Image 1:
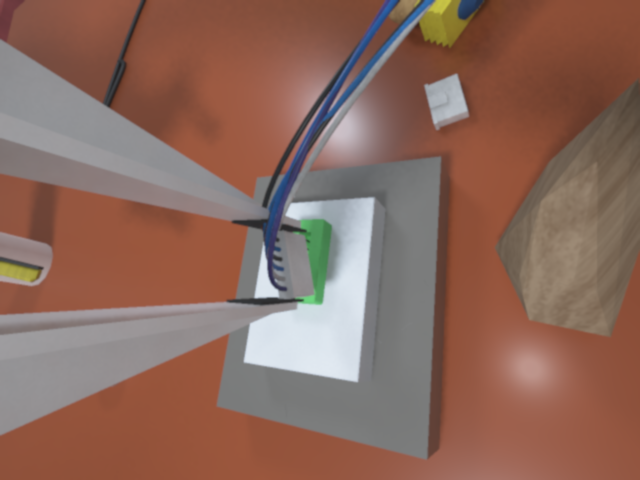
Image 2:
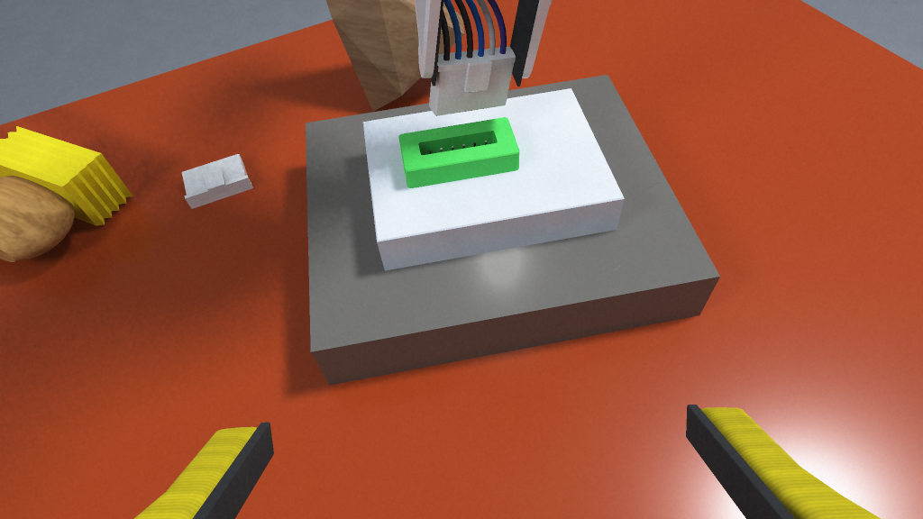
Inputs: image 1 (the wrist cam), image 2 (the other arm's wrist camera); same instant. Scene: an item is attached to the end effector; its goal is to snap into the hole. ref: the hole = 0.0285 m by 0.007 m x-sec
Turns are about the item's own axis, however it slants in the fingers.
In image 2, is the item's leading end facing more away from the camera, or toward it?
away

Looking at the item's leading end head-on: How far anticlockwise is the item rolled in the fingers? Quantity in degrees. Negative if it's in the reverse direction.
-13

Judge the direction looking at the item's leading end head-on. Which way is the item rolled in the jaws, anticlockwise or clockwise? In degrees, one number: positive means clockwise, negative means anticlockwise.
13

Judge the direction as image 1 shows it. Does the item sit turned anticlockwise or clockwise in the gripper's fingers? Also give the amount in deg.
anticlockwise, 13 degrees
